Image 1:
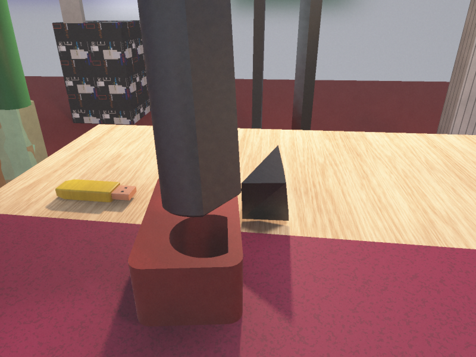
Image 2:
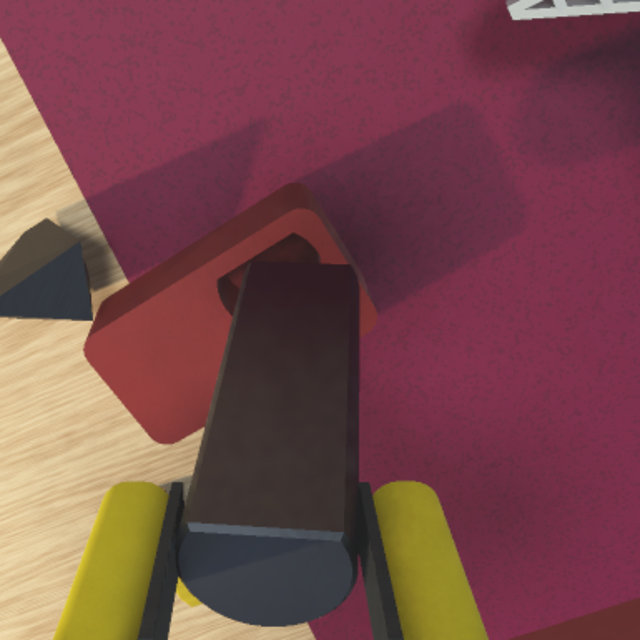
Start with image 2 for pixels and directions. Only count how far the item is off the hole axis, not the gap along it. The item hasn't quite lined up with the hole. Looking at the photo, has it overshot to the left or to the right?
It has overshot to the right.
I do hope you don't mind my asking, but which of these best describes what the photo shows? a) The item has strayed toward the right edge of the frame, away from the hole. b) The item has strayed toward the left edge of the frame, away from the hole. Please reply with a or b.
a
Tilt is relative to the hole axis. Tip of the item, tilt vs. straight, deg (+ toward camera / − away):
7°
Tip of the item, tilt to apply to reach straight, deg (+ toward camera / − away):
-7°
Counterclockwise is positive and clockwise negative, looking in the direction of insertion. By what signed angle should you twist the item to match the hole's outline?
+32°
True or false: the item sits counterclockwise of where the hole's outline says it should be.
False.
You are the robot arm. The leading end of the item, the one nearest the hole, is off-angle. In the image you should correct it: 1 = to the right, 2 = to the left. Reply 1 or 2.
2
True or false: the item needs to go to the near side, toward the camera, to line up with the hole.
False
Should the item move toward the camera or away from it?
away
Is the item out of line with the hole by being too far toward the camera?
Yes
